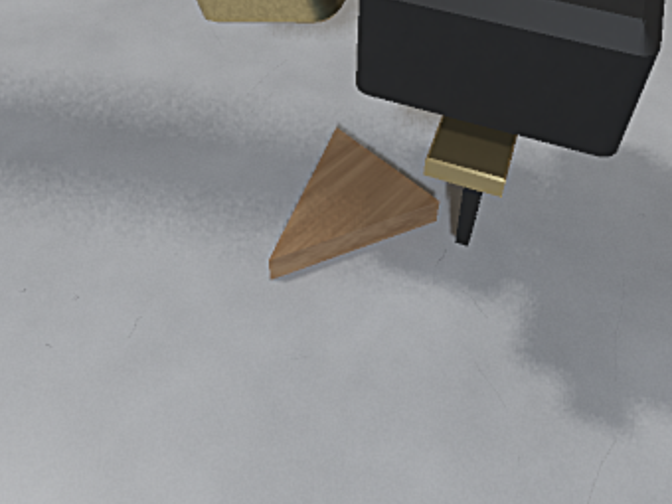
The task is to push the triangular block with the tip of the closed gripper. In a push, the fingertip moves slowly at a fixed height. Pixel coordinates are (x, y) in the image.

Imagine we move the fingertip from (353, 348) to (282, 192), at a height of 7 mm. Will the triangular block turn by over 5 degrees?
Yes.
